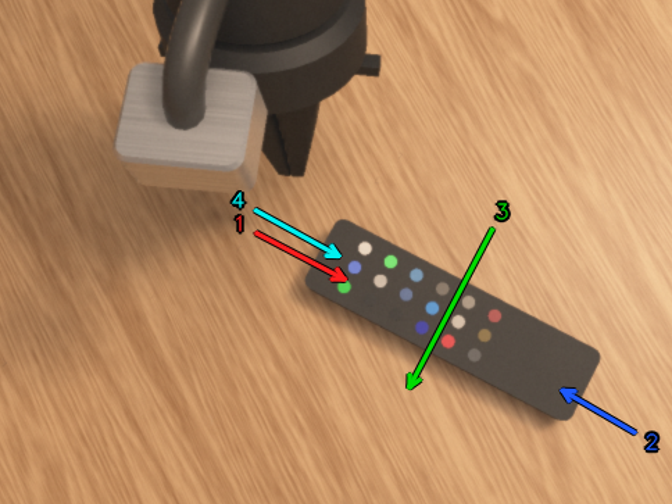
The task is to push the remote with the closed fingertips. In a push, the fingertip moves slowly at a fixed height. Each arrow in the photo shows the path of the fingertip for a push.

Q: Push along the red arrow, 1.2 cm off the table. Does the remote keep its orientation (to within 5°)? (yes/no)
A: yes
